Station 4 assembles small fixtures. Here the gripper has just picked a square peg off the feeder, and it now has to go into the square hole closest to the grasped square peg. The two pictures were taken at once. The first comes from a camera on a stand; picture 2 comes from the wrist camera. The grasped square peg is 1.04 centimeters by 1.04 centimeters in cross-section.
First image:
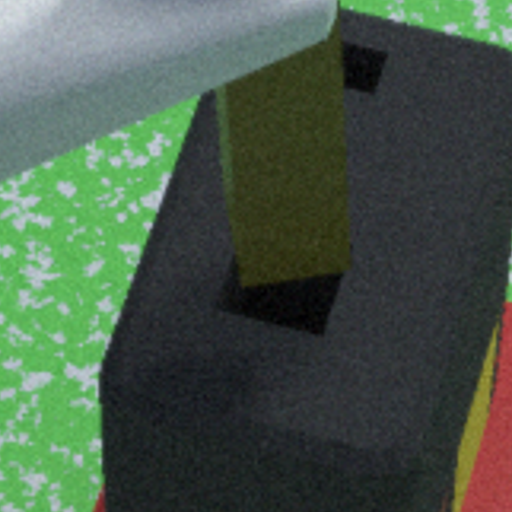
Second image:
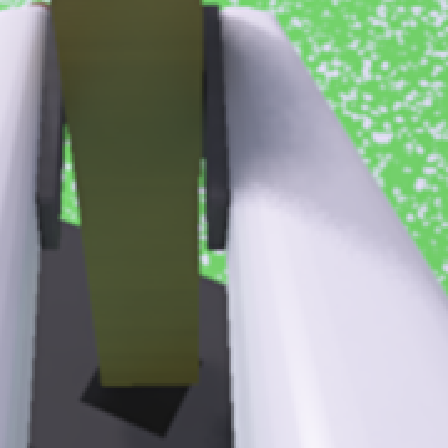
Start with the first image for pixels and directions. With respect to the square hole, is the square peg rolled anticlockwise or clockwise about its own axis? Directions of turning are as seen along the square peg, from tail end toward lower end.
anticlockwise
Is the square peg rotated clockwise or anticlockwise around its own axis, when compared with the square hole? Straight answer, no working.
anticlockwise
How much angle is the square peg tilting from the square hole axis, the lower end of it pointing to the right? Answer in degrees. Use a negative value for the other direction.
3
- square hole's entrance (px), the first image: [283, 277]
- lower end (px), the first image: [287, 233]
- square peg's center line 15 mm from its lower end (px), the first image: [281, 141]
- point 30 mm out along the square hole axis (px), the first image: [288, 97]
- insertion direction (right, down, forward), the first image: [-0.02, 0.61, 0.79]
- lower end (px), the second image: [149, 341]
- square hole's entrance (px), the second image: [141, 380]
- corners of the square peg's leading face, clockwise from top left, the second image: [103, 299], [196, 298], [198, 384], [101, 385]
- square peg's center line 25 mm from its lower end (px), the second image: [142, 219]
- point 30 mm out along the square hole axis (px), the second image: [139, 233]
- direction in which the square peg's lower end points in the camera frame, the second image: [0.05, 0.59, 0.80]
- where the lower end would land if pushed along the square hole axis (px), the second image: [149, 380]
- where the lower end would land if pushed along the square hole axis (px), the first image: [286, 285]
